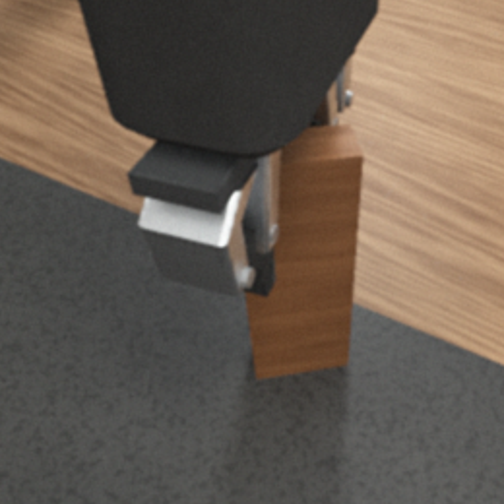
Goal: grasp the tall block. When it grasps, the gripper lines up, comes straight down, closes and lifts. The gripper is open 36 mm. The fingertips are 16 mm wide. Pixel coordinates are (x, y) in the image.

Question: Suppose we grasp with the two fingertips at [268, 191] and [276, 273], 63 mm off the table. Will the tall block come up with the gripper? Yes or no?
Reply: Yes
